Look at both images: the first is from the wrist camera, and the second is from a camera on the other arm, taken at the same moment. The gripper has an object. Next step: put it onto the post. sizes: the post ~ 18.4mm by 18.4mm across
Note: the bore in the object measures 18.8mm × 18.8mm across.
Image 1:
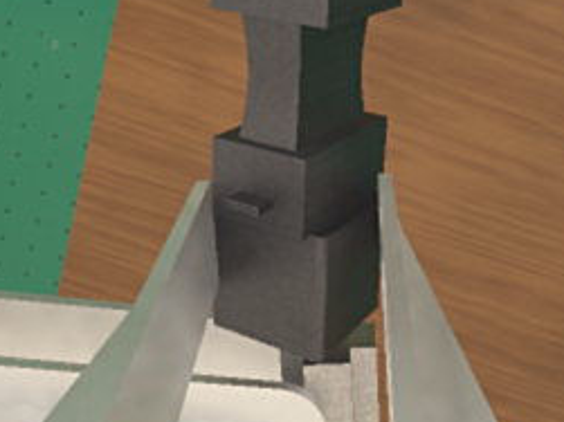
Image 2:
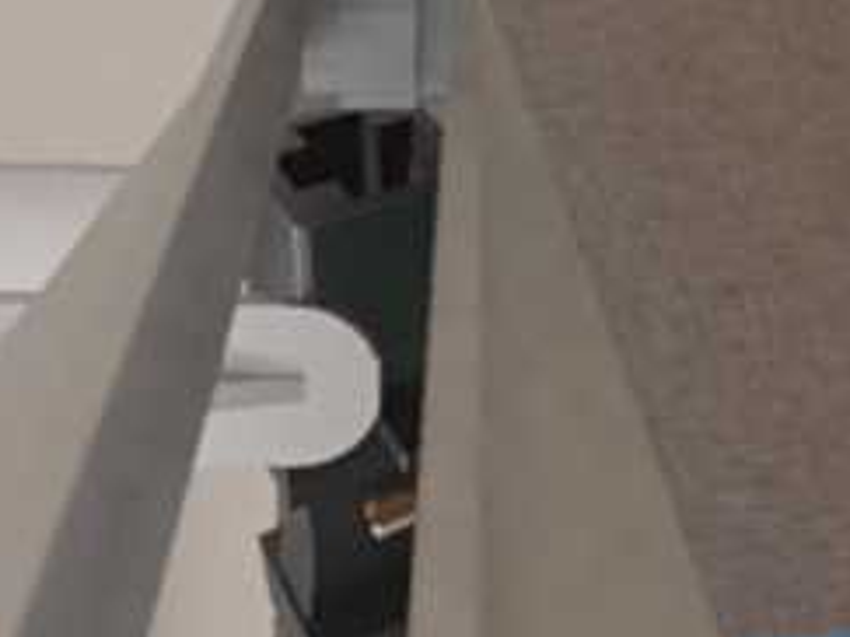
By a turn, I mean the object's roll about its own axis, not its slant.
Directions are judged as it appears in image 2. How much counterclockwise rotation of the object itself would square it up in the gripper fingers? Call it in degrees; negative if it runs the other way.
-29

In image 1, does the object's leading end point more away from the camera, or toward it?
away

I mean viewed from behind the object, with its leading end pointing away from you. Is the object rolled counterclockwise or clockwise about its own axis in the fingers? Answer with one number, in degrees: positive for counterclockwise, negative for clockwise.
-29
